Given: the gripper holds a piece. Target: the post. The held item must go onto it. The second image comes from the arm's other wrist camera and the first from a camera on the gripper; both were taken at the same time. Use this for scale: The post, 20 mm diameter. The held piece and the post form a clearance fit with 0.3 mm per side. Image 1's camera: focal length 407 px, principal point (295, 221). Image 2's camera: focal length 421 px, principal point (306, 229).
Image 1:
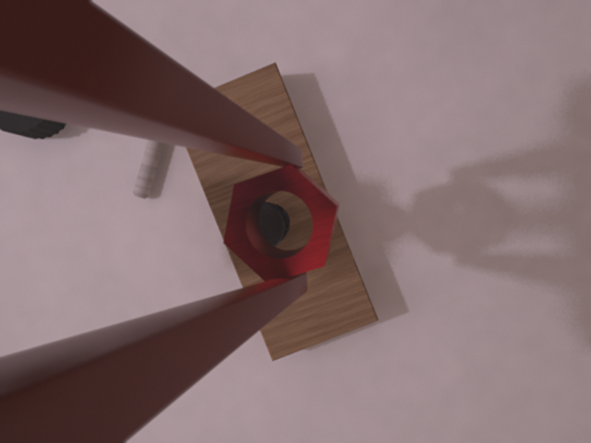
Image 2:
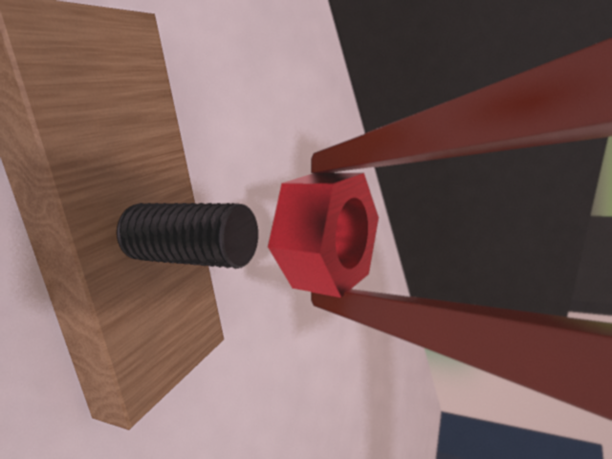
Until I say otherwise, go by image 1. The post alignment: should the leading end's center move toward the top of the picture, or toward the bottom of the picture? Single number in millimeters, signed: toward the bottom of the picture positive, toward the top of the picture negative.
3
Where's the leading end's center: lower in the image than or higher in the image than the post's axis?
Higher
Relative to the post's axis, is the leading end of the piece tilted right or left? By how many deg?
7° right
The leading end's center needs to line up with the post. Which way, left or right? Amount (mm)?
12 mm left
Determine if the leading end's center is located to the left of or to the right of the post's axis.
Right
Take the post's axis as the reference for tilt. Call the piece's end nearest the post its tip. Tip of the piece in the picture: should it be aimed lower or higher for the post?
lower
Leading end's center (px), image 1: (288, 220)
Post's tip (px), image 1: (259, 227)
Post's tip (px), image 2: (242, 235)
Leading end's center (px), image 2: (303, 229)
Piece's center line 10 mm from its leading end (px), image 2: (331, 231)
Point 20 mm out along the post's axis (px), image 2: (302, 238)
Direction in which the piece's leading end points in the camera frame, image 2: [-0.84, -0.08, 0.54]
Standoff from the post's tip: 15 mm
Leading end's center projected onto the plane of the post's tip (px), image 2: (263, 227)
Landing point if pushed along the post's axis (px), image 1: (290, 219)
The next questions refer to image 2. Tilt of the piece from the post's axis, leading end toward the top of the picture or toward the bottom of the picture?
Up
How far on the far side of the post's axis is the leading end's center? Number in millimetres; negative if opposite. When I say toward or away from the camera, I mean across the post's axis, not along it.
12
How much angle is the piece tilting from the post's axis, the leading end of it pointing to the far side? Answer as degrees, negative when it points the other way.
7
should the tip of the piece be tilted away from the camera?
no
